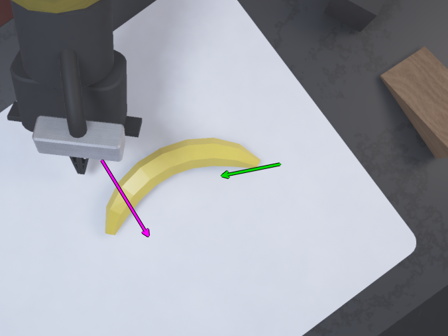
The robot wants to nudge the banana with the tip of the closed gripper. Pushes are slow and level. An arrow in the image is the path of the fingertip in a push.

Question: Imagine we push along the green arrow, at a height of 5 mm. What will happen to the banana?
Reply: It slides along with almost no turn.
